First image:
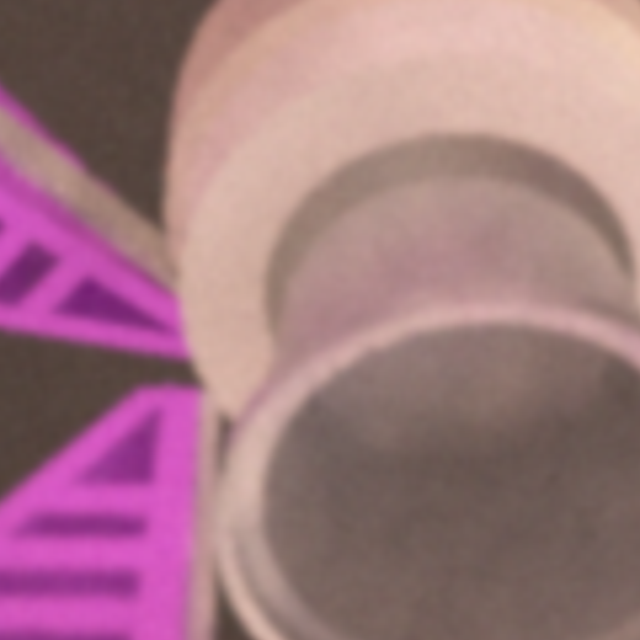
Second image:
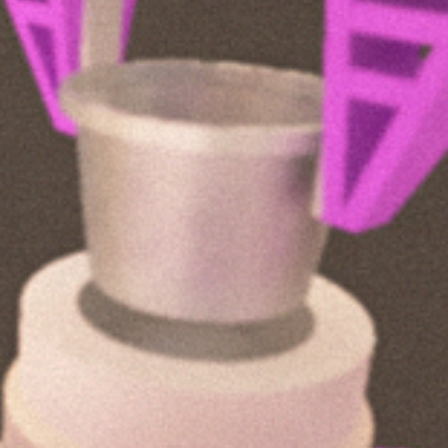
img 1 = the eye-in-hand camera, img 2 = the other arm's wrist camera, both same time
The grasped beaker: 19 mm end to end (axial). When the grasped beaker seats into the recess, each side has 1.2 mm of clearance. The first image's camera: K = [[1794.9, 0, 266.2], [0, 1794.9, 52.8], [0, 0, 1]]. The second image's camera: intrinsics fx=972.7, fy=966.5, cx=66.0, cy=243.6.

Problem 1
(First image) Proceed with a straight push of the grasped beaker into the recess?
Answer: Yes. It's lined up and straight, so guide it straight in.

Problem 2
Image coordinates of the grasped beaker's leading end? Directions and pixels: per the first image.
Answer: [454, 326]

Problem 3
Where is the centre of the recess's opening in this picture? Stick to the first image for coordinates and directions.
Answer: [450, 295]

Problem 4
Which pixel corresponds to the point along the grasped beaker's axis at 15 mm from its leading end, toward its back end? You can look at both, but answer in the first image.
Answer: [478, 479]

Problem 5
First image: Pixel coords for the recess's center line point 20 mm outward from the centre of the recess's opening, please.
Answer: [480, 495]

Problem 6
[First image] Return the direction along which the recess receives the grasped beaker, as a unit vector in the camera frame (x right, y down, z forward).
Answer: [0.00, -0.45, 0.89]

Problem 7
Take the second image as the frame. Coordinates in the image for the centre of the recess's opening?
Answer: [194, 306]

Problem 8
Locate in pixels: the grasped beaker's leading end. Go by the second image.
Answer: [197, 274]

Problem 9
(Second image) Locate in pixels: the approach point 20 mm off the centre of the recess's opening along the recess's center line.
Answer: [213, 119]

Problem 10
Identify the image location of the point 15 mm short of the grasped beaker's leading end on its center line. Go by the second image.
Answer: [212, 134]

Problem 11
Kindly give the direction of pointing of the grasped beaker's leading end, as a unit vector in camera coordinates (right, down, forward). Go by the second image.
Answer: [-0.05, 0.93, 0.36]

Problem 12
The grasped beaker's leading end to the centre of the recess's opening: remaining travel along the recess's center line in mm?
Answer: 4 mm

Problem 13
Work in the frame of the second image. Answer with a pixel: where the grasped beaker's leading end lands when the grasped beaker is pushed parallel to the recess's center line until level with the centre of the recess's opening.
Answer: [194, 306]

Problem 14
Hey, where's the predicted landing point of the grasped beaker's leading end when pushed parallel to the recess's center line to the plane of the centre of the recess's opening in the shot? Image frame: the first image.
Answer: [450, 295]

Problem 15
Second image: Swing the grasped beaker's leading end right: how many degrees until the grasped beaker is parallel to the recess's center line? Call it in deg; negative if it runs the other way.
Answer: 0

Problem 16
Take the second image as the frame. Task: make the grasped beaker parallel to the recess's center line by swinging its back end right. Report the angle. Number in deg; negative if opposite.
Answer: 0
